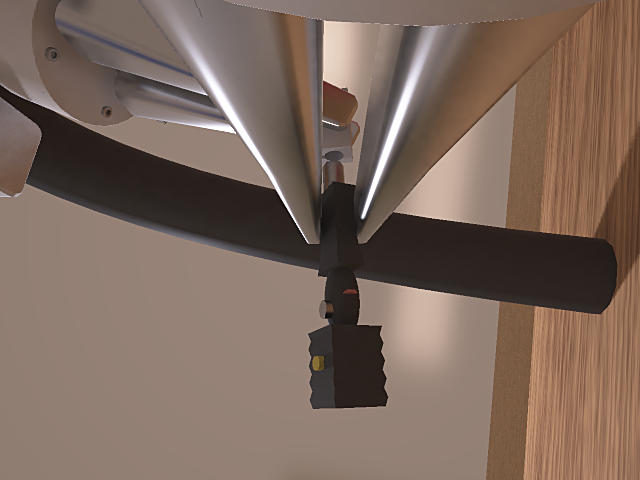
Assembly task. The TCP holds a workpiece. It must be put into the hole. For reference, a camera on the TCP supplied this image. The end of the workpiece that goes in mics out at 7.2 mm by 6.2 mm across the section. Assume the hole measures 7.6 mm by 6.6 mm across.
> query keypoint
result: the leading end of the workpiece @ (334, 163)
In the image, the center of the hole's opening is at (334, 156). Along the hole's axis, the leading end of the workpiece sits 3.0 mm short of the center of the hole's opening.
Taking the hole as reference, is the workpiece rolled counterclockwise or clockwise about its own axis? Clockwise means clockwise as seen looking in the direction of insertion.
clockwise
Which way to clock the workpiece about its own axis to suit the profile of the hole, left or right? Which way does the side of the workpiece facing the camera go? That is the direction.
left
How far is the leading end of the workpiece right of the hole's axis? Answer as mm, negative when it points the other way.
0.0
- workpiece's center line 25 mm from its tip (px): (338, 231)
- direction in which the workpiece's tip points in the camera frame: [-0.04, -0.93, 0.35]
